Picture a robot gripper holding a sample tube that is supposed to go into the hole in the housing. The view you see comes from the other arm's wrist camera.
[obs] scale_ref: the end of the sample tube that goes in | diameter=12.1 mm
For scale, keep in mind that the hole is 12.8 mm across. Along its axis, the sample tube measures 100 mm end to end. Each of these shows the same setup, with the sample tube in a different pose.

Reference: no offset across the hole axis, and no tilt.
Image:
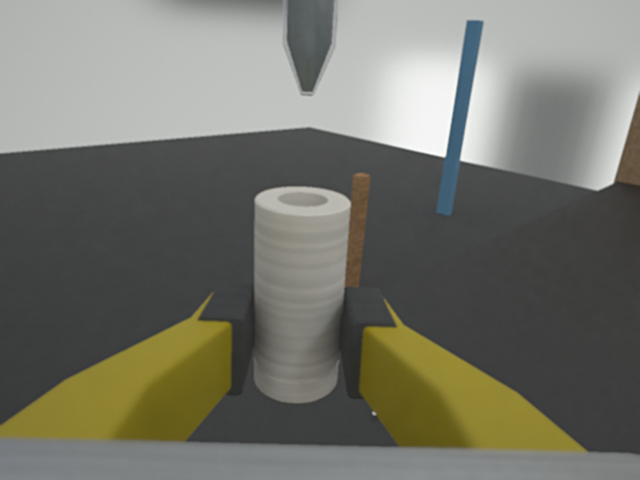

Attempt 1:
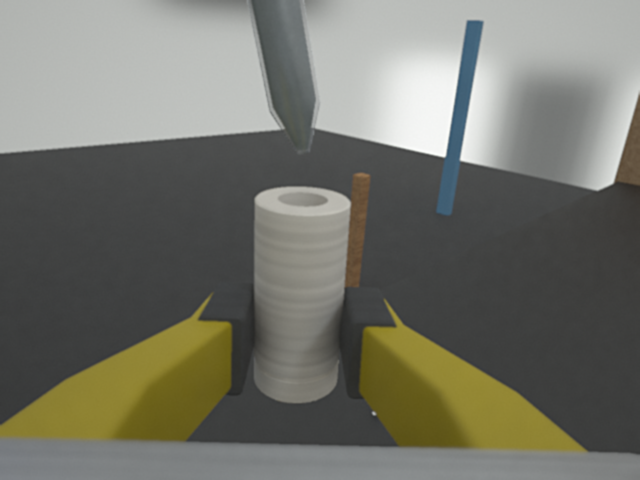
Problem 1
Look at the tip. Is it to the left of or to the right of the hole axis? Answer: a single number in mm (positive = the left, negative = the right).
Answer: 0.4

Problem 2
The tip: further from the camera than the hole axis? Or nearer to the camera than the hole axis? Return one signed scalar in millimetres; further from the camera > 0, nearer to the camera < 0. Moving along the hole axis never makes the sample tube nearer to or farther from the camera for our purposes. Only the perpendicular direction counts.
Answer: -1.7

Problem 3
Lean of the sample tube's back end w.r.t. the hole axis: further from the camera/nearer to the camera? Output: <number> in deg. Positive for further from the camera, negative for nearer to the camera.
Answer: -1
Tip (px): (303, 152)
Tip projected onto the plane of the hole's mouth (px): (301, 201)
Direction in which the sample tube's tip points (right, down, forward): [0.17, 0.91, 0.37]

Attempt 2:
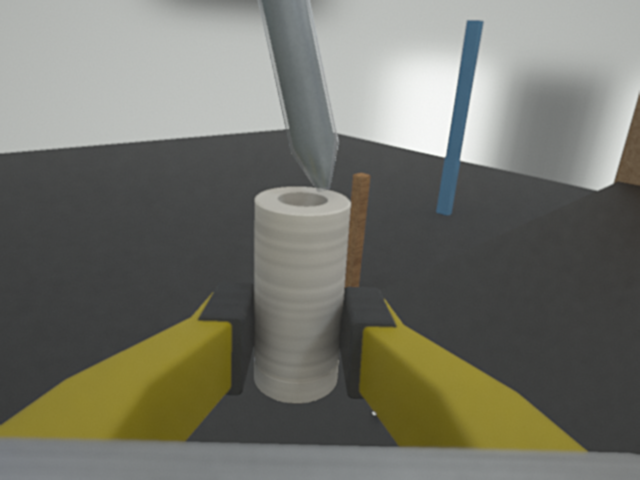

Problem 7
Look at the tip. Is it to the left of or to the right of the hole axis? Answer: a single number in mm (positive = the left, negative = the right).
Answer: -5.1

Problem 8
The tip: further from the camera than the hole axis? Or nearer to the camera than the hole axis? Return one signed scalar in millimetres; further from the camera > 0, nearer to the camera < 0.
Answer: -1.4

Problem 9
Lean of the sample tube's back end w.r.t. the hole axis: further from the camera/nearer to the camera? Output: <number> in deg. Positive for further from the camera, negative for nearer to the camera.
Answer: 14
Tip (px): (323, 190)
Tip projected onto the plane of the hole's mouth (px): (323, 201)
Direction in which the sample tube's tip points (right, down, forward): [0.21, 0.97, 0.12]

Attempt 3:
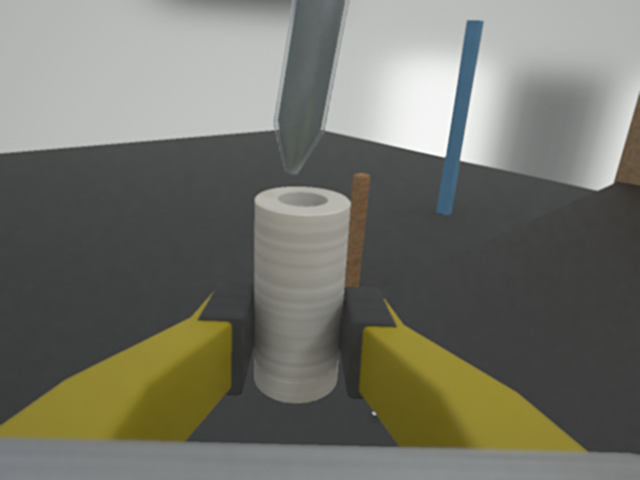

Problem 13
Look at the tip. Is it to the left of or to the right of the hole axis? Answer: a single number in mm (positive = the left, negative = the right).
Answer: 3.2

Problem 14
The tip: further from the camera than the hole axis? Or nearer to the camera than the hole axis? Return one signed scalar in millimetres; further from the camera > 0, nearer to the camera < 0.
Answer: -3.6

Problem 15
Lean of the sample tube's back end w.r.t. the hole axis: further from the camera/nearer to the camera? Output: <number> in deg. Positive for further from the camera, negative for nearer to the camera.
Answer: 1
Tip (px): (290, 172)
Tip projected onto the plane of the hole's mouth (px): (290, 202)
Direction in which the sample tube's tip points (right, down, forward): [-0.19, 0.92, 0.33]

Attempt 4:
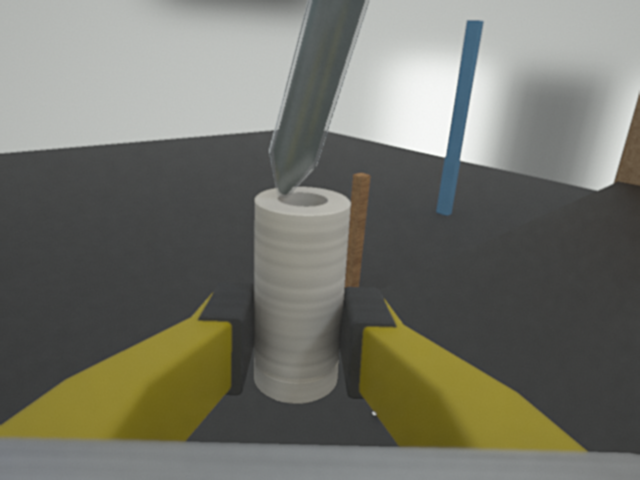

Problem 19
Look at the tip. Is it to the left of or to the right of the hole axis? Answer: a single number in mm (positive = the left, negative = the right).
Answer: 5.2

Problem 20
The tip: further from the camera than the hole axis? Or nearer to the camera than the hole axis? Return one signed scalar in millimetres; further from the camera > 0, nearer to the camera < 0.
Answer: 1.1

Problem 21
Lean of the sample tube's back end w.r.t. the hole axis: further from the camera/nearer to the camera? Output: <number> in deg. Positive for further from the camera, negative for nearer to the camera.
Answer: -14
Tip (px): (282, 194)
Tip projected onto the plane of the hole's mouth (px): (282, 197)
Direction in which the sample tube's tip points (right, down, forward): [-0.28, 0.79, 0.55]

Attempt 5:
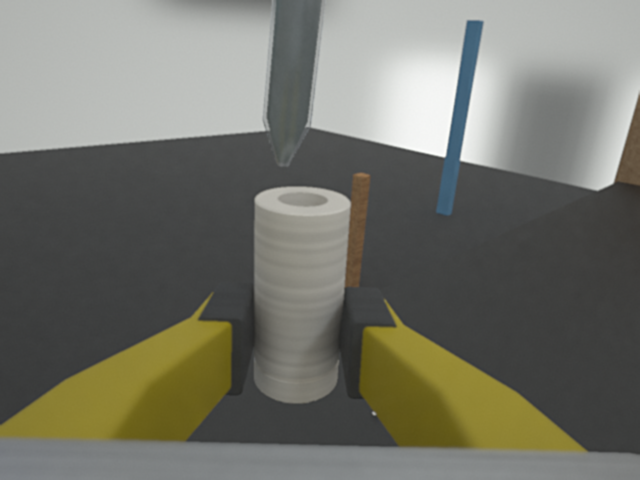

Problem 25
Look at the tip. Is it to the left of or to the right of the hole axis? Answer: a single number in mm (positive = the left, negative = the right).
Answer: 5.5

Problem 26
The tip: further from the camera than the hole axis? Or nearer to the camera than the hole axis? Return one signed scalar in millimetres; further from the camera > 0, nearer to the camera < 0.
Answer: 4.9

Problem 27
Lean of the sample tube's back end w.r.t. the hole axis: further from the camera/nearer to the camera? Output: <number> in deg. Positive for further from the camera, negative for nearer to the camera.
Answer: -2
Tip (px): (282, 165)
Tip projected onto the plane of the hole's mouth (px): (281, 193)
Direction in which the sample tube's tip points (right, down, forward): [-0.13, 0.91, 0.39]

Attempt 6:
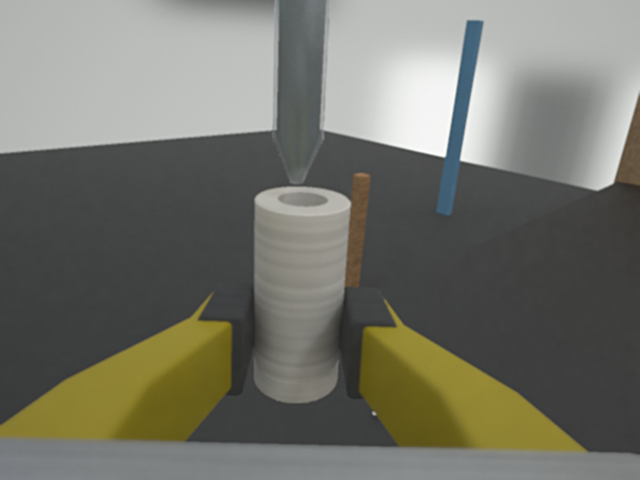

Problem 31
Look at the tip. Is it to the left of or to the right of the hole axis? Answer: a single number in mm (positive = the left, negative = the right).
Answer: 1.8

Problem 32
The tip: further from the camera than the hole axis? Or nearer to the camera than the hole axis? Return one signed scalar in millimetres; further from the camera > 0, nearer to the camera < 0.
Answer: -1.5

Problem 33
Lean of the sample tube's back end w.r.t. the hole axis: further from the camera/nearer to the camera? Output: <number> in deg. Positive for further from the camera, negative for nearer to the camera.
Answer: 0
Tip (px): (296, 182)
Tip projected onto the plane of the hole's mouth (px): (295, 200)
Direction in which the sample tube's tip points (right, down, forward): [-0.05, 0.93, 0.36]

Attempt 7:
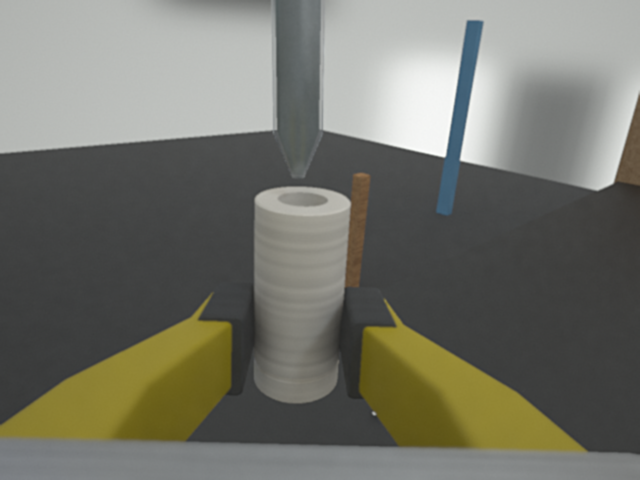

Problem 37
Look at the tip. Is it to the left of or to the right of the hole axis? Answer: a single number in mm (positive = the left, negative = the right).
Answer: 1.4

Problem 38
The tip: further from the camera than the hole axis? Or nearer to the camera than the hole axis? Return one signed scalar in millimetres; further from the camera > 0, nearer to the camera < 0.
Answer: 0.7

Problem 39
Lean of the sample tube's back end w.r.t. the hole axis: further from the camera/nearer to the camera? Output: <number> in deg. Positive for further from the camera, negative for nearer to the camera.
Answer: 2
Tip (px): (298, 177)
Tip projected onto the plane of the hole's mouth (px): (297, 198)
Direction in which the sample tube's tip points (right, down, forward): [-0.02, 0.95, 0.32]
